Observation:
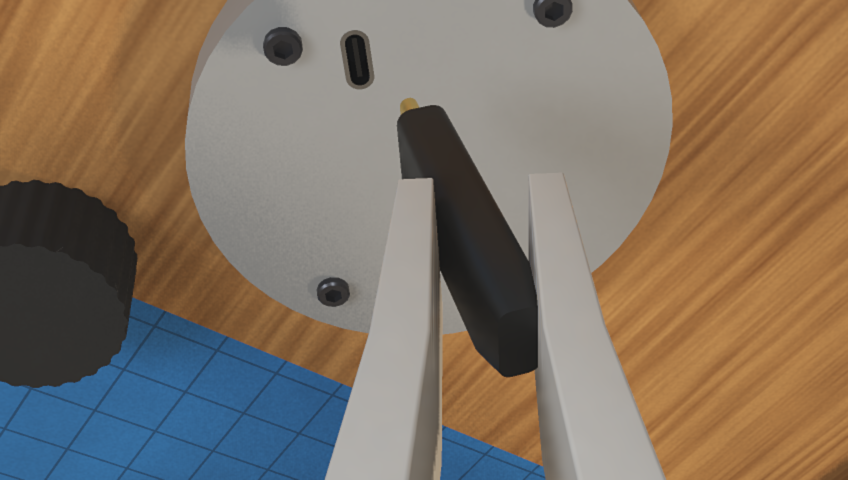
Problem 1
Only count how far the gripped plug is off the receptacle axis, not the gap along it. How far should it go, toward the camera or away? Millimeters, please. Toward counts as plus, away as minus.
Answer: +2.2 mm

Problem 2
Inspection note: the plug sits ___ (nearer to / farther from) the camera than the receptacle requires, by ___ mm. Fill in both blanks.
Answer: Farther from, 2.2 mm

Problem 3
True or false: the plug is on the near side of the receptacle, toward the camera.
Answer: False

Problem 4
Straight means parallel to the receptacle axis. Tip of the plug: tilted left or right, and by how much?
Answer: Left by 9.3°

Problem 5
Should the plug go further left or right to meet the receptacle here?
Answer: left

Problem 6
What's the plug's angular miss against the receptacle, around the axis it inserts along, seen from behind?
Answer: 2.0 degrees clockwise
